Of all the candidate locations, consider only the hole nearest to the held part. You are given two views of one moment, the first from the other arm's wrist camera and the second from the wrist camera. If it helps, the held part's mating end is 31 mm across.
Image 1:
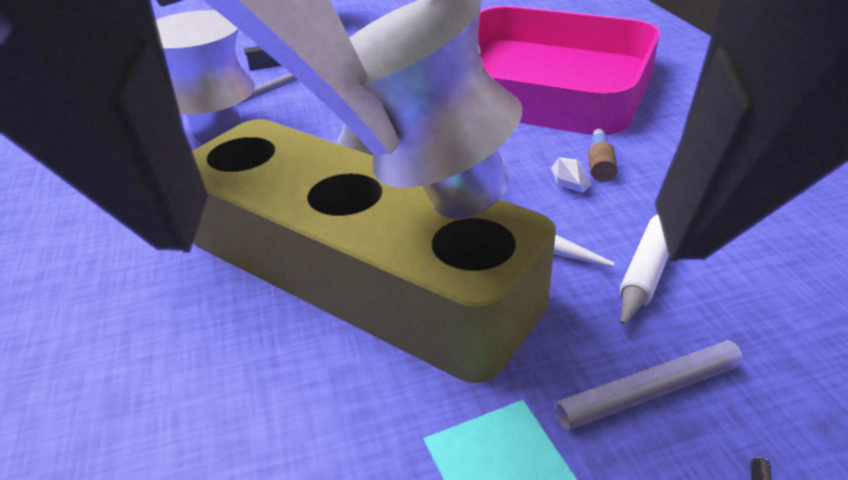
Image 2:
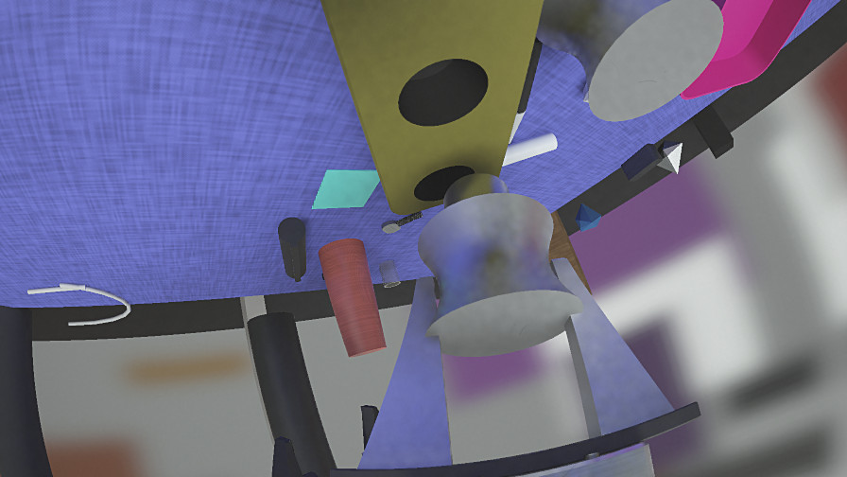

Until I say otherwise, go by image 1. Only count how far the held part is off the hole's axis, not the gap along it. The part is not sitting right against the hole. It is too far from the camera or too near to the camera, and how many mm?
Too far from the camera, by 12.7 mm.
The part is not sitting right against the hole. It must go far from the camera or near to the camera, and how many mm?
Near to the camera, by 12.7 mm.
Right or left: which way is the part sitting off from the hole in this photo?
left
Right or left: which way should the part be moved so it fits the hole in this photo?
right
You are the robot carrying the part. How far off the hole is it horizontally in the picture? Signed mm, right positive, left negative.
-0.6 mm
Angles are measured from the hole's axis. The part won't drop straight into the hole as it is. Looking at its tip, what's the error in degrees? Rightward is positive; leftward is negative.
+21°
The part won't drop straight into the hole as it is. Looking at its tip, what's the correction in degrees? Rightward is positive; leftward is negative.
-21°
